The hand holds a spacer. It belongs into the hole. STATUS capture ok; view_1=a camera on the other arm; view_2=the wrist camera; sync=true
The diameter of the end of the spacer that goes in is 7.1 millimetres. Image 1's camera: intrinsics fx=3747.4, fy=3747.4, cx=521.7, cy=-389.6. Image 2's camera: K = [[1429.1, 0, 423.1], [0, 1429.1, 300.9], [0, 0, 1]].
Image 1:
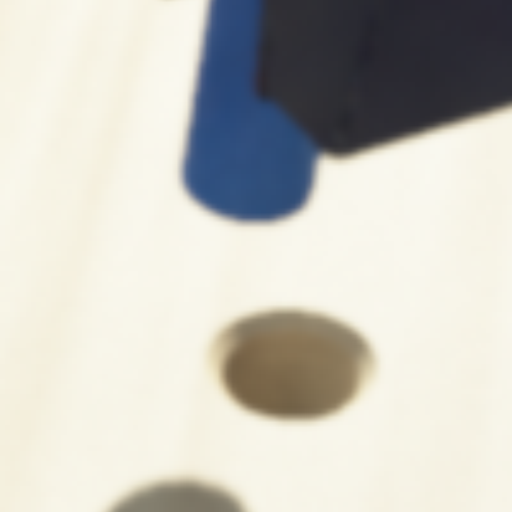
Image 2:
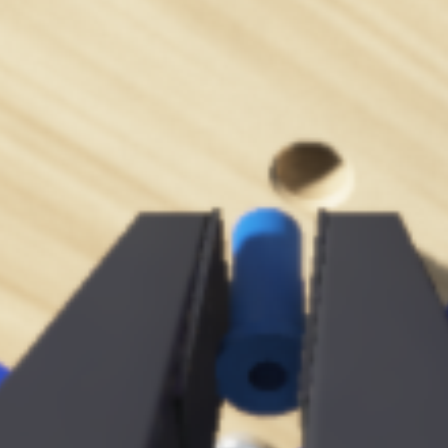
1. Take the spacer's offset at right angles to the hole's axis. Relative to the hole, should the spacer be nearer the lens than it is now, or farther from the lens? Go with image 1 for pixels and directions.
Nearer

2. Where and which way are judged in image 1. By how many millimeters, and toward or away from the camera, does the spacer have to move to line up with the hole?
3 mm toward the camera.

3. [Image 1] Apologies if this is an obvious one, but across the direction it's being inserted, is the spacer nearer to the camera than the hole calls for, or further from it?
further

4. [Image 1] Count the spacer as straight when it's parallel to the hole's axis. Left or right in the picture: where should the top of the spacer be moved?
Left

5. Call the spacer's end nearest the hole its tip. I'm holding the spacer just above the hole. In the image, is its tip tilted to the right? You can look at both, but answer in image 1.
No

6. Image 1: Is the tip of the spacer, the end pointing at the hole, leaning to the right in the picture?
No

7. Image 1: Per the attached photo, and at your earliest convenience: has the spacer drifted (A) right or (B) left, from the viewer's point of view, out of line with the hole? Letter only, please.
B

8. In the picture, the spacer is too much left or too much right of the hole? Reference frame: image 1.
Too much left

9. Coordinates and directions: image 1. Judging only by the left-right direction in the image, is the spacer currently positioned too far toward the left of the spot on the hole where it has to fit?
Yes
